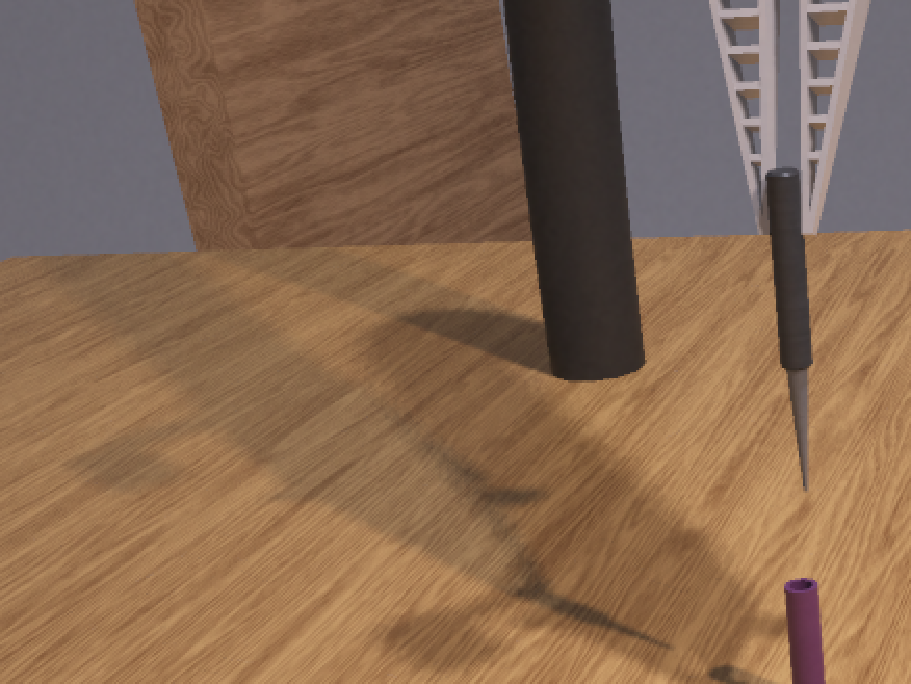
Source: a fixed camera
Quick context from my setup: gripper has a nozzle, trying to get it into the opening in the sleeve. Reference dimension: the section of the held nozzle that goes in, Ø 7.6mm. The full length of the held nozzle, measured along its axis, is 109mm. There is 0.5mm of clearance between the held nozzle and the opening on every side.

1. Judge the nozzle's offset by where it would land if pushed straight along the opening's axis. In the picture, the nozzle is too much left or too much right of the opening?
Too much right
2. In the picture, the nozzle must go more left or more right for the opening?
More left
